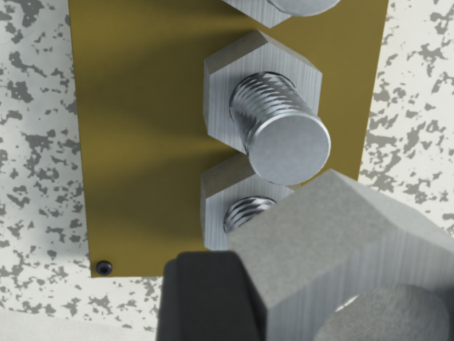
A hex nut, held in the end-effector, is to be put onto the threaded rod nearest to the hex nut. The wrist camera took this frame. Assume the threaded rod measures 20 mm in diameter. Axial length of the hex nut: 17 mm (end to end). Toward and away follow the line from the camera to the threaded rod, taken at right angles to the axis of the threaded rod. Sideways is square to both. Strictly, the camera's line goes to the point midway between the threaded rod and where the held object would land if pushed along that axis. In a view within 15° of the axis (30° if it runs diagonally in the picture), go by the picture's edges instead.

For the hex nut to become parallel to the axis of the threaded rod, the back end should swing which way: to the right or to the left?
left
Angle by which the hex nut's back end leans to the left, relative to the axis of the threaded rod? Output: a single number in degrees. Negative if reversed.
-9
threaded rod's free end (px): [290, 151]
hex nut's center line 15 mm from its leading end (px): [371, 336]
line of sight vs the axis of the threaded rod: 31°
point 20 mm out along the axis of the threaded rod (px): [316, 196]
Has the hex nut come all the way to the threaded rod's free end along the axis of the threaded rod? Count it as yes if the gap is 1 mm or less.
no
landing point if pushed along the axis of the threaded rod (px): [270, 162]
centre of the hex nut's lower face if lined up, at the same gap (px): [349, 253]
